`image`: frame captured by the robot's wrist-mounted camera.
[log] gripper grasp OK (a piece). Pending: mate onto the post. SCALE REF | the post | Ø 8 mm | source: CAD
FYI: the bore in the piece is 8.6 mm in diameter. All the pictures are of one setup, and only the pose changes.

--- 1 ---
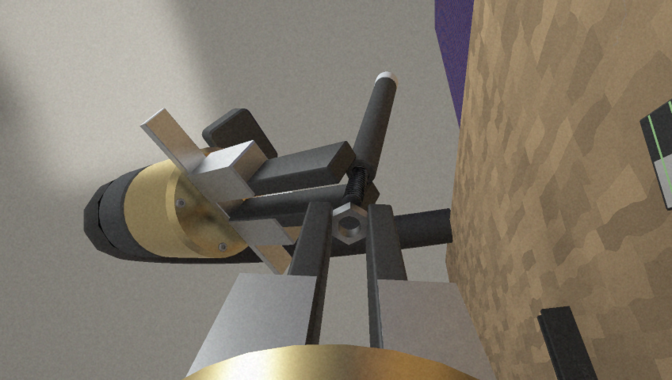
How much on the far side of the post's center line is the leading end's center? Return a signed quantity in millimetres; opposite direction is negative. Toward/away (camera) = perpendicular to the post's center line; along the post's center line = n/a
5.6
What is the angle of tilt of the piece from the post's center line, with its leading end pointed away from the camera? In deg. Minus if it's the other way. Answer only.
21
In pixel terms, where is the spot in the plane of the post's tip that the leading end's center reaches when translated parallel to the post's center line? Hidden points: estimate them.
[351, 214]

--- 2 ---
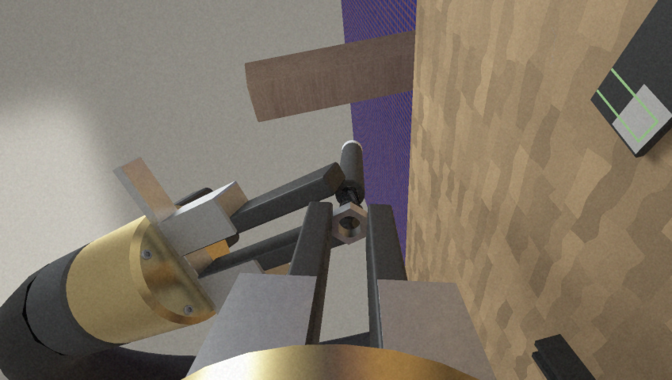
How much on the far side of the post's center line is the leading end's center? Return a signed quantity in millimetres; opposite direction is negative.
3.4
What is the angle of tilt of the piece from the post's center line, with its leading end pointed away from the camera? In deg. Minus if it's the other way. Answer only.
-2
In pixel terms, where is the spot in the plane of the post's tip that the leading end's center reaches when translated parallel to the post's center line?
[349, 218]

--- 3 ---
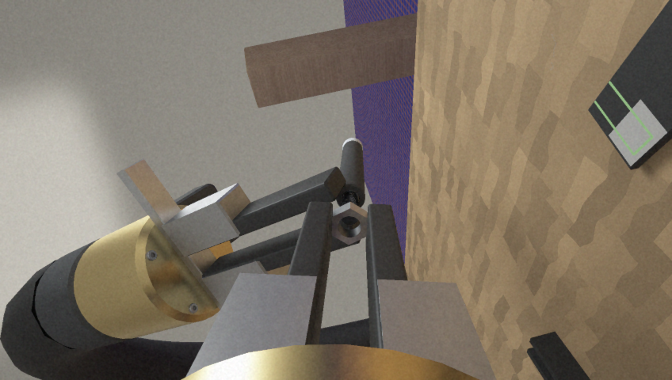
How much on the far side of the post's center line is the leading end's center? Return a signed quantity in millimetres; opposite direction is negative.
0.0
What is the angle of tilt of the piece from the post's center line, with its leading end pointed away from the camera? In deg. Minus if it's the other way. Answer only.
0
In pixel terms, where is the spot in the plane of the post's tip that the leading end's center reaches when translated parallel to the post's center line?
[349, 216]

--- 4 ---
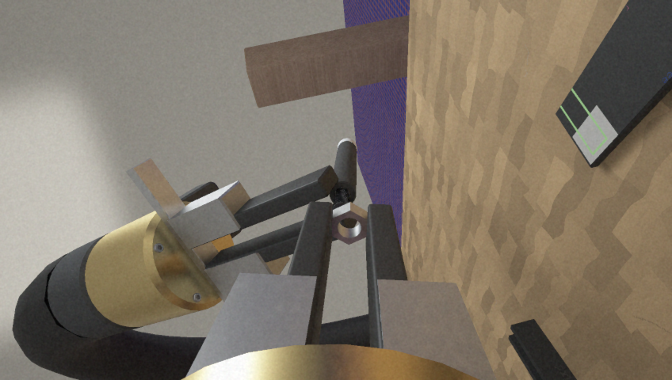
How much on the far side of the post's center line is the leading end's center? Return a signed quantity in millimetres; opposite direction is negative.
-4.1
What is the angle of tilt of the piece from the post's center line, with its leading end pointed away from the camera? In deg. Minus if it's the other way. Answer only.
-6
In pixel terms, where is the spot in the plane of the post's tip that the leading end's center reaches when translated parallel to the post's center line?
[350, 202]

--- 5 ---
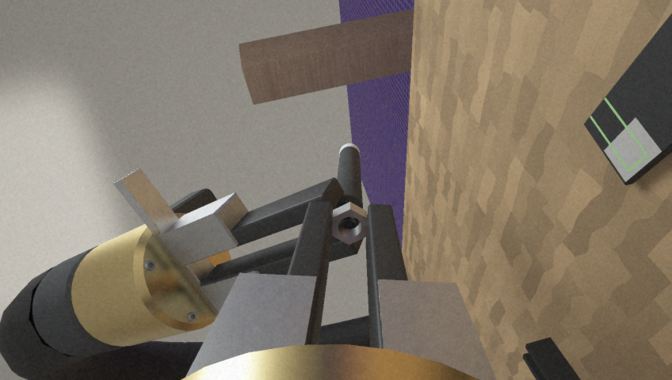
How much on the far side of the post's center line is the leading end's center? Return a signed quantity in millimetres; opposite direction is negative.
-5.0
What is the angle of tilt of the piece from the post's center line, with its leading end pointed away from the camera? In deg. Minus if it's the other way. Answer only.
-2
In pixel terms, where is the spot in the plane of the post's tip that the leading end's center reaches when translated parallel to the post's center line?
[349, 217]

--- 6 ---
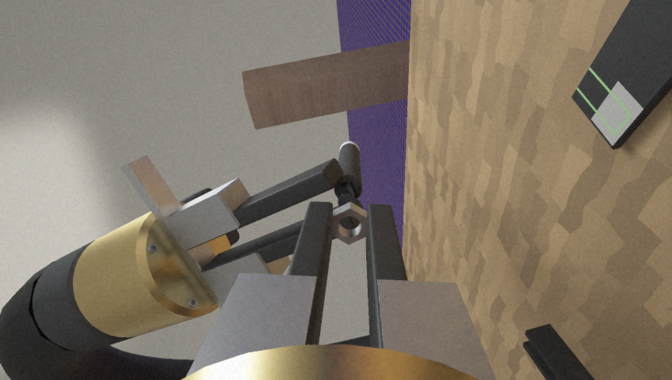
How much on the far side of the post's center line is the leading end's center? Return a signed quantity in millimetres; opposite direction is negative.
3.6
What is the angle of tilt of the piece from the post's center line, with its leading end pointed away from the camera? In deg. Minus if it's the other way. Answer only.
-4
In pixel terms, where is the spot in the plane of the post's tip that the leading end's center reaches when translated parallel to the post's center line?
[349, 211]

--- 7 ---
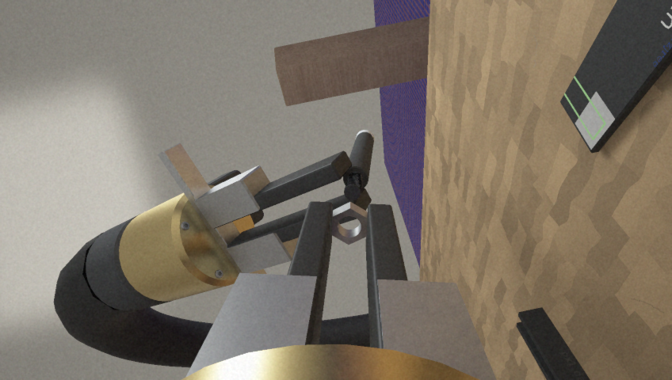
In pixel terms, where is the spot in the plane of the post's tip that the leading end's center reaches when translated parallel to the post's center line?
[355, 193]

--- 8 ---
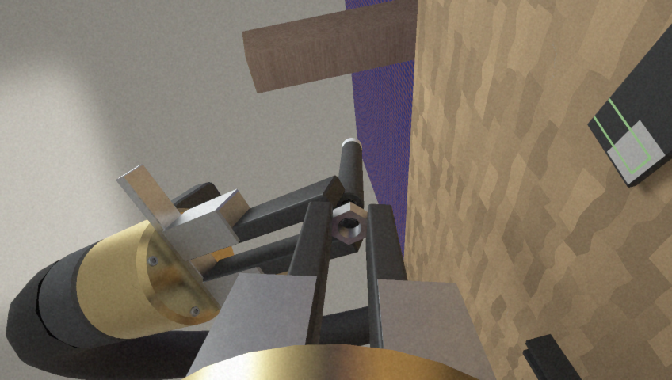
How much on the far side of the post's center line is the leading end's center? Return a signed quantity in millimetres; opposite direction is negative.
-4.9
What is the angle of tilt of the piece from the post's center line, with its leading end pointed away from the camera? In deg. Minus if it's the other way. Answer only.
-3
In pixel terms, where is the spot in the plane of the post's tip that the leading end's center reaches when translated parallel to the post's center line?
[349, 216]
